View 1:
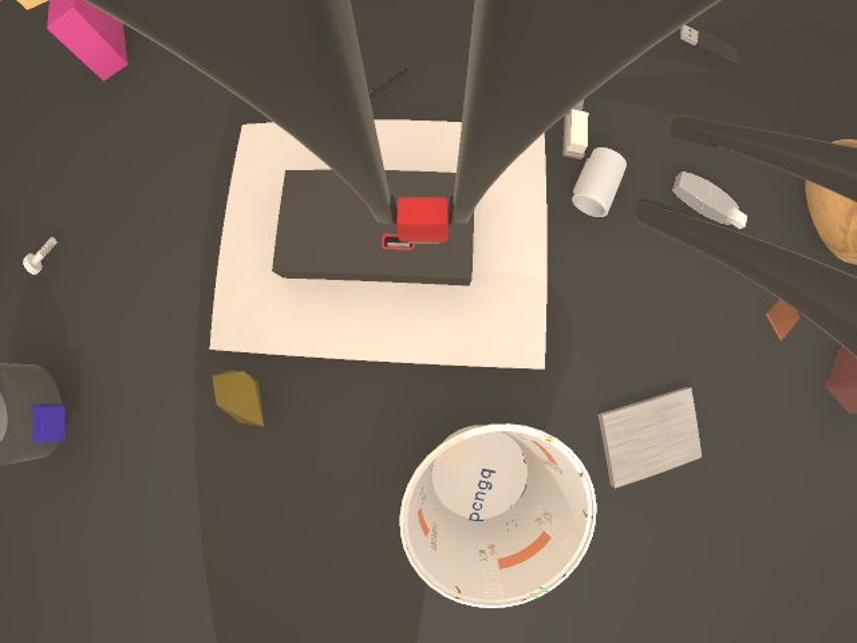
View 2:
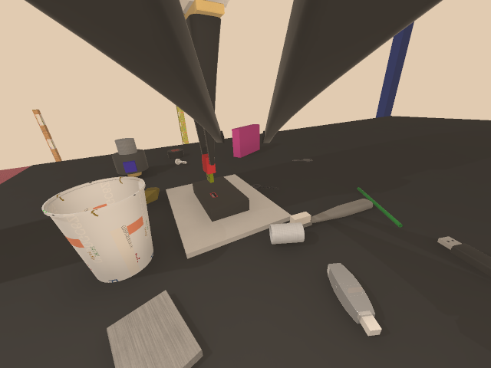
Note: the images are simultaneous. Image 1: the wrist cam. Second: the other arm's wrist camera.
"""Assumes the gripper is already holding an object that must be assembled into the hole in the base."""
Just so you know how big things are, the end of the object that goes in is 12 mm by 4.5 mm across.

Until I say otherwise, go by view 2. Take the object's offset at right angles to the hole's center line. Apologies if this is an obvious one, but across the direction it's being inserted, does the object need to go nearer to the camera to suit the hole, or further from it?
further

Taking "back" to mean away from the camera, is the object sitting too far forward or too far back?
too far forward

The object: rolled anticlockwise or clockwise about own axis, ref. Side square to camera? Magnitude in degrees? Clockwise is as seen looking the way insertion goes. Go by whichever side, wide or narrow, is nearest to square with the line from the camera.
Unclear from this view: probably between 10° anticlockwise and 56° anticlockwise. I'd look again from closer, or from another side.

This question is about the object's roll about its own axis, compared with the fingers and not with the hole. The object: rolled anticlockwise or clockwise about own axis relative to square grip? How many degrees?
0°

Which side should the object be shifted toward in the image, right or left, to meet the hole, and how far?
Right, 2 mm

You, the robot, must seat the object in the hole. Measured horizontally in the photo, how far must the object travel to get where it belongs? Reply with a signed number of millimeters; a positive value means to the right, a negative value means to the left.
+2 mm

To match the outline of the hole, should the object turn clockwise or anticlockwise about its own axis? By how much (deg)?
2° clockwise
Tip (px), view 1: [423, 238]
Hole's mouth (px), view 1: [398, 241]
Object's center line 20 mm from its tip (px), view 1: [422, 221]
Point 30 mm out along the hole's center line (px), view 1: [392, 220]
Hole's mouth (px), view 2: [213, 195]
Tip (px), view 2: [210, 181]
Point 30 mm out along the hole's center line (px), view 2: [211, 173]
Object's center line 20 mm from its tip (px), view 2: [208, 165]
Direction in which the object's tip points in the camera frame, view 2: [0.04, 0.91, 0.41]
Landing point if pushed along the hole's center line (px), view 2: [213, 199]
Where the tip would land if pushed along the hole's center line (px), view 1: [425, 254]

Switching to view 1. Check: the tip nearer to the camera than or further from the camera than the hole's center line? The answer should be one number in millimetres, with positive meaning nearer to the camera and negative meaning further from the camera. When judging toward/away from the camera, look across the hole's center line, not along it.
8
